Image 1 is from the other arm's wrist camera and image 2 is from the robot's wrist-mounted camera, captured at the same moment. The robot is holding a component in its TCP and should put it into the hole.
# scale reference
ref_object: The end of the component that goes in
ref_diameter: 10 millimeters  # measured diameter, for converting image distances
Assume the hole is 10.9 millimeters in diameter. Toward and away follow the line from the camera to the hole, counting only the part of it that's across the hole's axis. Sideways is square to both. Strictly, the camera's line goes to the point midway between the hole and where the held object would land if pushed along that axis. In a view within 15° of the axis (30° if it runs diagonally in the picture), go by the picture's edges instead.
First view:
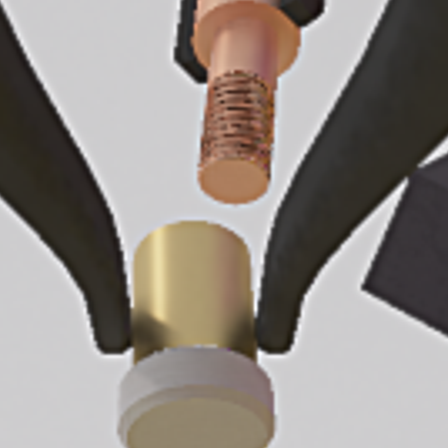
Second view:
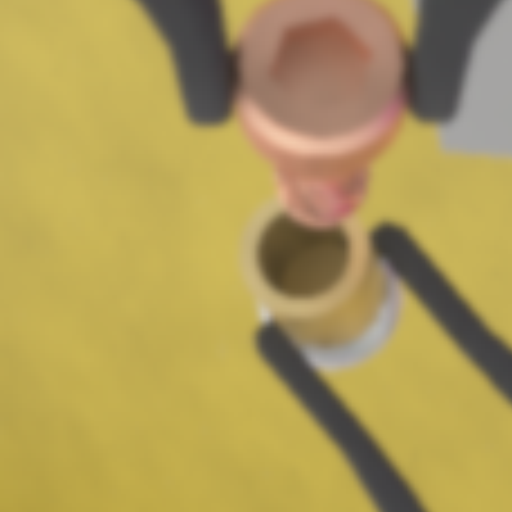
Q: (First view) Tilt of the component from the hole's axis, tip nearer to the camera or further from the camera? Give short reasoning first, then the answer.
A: Tip at (233, 182)
30 mm back along its center line: (248, 25)
If it were straight, that would be at (224, 38)
The difference has a component of 13.4 px nearer to the camera
At about 5.74 px/mm, that's 13.4 / 5.74 = 2.3 mm
Its rear end leans asin(2.3 / 30) = 4° that way, so its tip points further from the camera
So: further

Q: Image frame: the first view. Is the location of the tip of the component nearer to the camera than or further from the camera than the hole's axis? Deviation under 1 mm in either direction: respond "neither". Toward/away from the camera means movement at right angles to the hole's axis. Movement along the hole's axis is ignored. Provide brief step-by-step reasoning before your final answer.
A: The first view: tip at (233, 182), hole at (192, 262)
The second view: tip at (322, 181), hole at (303, 252)
Let g be the gap along the axis, d the offset away from the first view's camera, and s the offset to the right in the first view
s ≈ 5.8 mm
In the first view it looks 10.3 mm out along the axis: 0.74 g - 0.67 d + 0.02 s = 10.3
In the second view it looks 5.1 mm out along the axis: 0.28 g + 0.95 d + 0.1 s = 5.1
Solving: g = 14.3 mm, d = 0.6 mm
So: neither

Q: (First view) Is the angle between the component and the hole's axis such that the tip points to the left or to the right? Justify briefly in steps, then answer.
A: Tip at (233, 182)
30 mm back along its center line: (248, 25)
If it were straight, that would be at (224, 38)
The difference has a component of 23.2 px to the right
At about 6.83 px/mm, that's 23.2 / 6.83 = 3.4 mm
Its rear end leans asin(3.4 / 30) = 7° that way, so its tip points to the left
So: left
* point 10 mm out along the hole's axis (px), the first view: (190, 204)
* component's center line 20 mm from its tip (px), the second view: (321, 117)
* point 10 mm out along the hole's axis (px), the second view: (288, 229)
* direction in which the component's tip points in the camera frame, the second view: [-0.01, 0.30, 0.95]
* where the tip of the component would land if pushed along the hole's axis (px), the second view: (339, 217)
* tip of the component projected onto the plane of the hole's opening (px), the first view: (238, 262)

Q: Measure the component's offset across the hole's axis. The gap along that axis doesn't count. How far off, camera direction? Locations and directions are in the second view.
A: 1.4 mm too far from the camera.
